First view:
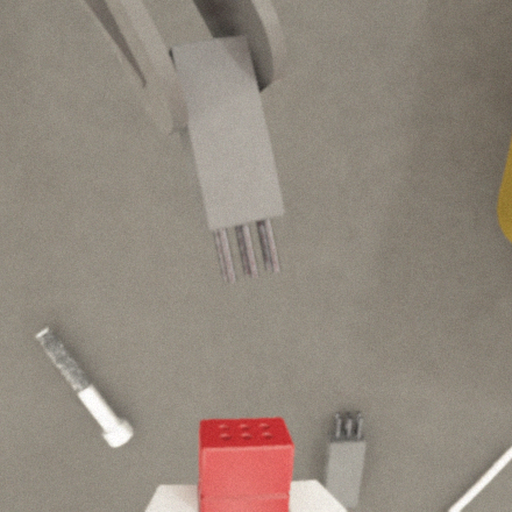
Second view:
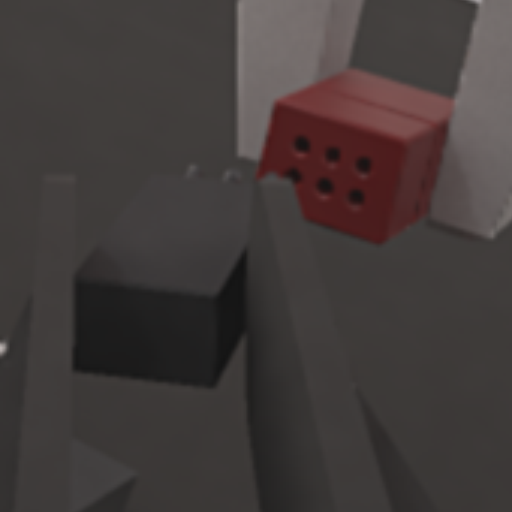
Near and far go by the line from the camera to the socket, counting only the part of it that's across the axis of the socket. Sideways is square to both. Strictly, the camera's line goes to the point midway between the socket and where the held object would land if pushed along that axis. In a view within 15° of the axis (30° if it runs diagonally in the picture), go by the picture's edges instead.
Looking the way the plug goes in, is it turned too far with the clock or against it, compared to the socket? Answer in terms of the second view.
Against it
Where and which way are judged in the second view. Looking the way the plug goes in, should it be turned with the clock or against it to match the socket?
With it
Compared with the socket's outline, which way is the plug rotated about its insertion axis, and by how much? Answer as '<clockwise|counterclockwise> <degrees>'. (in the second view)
counterclockwise 9.7
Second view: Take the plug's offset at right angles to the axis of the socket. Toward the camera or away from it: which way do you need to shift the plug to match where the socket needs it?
Away
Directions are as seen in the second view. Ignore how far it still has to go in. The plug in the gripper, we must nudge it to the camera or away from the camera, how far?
Away from the camera, 2.3 mm.
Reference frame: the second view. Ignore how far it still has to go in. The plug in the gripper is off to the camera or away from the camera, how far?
To the camera, 2.3 mm.
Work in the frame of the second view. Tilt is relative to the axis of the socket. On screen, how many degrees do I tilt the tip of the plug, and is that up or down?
10.5°, down
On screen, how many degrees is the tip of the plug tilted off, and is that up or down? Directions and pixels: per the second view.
10.5°, up
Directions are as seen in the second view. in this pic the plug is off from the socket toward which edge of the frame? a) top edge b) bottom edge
a
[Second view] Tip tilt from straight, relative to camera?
6.3° away from the camera.
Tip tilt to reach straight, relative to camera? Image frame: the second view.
6.3° toward the camera.
